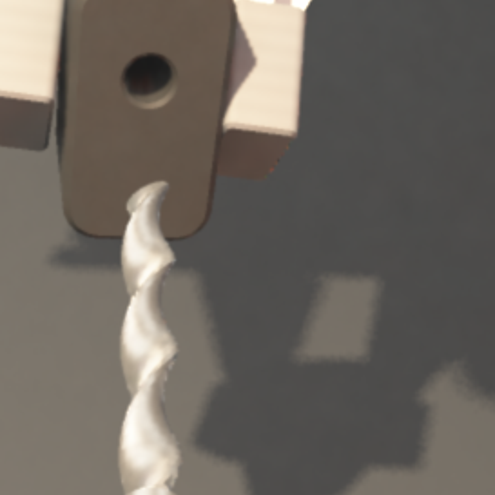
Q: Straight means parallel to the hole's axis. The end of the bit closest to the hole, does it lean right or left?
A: It leans right.
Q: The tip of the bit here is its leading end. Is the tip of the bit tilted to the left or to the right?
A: The tip is tilted to the right.
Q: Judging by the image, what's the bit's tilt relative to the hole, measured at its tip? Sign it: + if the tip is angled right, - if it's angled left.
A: 7°
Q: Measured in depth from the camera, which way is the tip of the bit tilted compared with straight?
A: Toward the camera
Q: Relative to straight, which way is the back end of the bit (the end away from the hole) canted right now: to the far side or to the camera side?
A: Far side
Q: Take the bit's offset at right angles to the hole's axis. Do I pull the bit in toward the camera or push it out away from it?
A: Pull it in toward the camera, 4.5 mm.
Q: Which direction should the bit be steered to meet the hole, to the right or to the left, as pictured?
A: It should be steered to the right.
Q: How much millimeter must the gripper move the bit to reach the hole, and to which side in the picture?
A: 3.3 mm to the right
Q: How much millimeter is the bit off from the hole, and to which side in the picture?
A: 3.3 mm to the left
